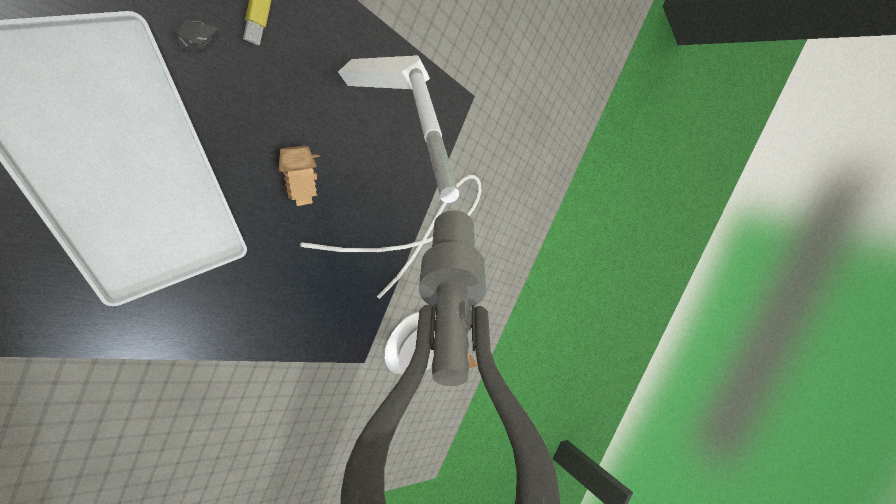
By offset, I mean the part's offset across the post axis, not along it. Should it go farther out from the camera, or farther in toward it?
Farther in toward the camera, 1.7 mm.
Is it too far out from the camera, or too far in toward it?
Too far out from the camera, 1.7 mm.
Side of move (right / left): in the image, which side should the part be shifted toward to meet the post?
Right
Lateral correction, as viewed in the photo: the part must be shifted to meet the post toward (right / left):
Right
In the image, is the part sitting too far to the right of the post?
No
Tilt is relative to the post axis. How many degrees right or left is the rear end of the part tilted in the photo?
11° left.
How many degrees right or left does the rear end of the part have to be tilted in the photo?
11° right.
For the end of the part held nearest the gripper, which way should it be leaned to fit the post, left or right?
right
